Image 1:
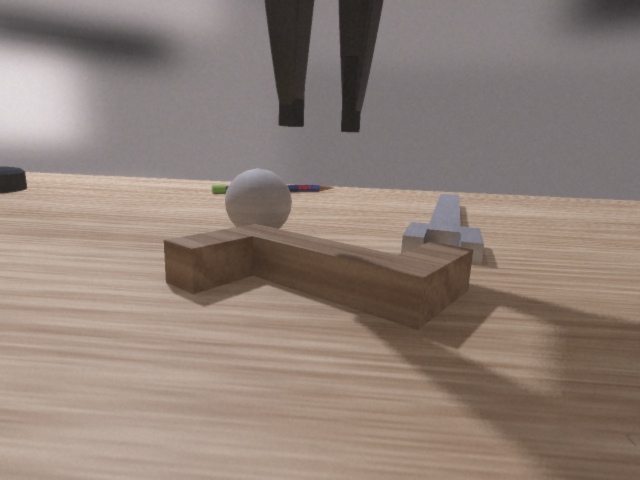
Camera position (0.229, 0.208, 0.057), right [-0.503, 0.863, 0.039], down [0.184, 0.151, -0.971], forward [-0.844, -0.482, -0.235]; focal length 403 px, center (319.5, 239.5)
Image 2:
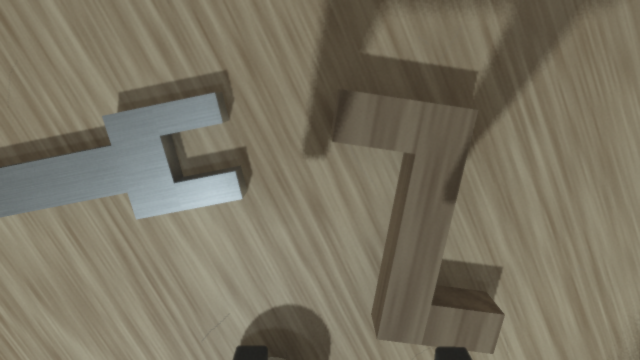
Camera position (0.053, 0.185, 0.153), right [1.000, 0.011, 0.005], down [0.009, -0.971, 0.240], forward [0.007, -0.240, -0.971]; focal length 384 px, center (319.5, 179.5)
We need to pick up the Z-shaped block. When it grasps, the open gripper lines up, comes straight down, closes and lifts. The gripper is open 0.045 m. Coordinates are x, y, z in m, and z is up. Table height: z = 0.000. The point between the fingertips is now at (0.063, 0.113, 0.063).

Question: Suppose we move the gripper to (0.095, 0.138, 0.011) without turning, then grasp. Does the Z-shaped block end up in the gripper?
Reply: Yes

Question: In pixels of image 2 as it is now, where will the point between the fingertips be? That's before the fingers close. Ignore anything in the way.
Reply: (424, 210)

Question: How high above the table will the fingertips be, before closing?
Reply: 0.011 m
